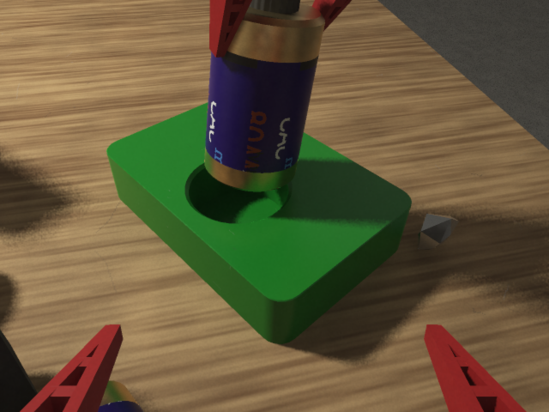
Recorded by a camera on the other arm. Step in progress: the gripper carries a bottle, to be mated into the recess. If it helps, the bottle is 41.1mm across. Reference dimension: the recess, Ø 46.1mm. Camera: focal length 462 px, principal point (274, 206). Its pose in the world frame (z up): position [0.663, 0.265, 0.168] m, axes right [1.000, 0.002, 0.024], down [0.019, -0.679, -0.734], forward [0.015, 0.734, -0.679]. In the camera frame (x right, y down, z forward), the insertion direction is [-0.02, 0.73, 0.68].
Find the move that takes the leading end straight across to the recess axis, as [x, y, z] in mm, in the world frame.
[-5.1, -1.9, 0.0]
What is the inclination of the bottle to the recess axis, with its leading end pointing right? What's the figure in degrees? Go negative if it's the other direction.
-7
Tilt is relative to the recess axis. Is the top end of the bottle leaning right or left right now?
Right
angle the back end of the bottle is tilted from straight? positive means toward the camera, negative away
-7°
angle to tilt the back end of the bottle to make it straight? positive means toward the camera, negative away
+7°
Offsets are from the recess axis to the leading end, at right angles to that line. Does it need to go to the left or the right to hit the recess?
left
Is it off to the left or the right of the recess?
right
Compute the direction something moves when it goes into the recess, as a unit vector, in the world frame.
[0.00, 0.00, -1.00]
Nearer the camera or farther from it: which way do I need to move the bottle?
Nearer the camera.
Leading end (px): (249, 168)
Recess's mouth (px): (238, 185)
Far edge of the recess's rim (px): (238, 156)
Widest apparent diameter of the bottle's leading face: 82 px
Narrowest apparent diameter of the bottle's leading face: 42 px
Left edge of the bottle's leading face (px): (208, 165)
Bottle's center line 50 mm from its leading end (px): (264, 59)
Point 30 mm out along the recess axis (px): (236, 131)
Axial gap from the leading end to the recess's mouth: 9 mm
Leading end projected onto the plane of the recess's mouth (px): (250, 183)
